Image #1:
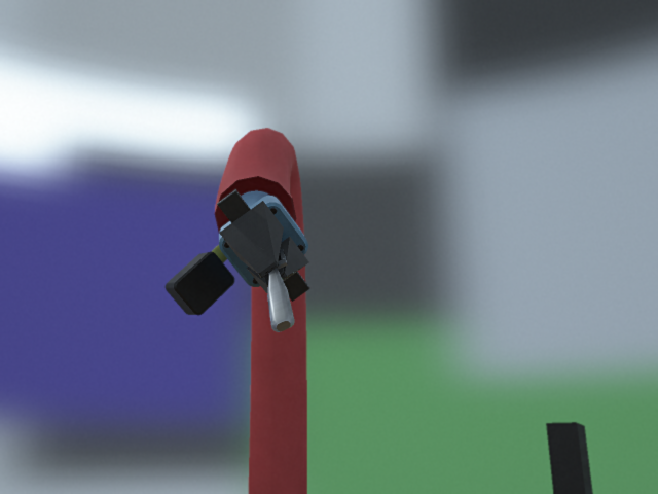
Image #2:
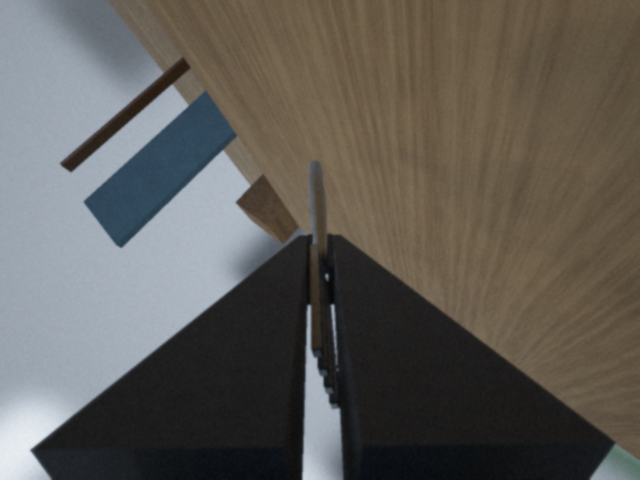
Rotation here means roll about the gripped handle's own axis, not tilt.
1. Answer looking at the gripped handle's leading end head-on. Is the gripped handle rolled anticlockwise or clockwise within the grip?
clockwise
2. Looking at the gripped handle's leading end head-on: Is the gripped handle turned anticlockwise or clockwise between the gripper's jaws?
clockwise
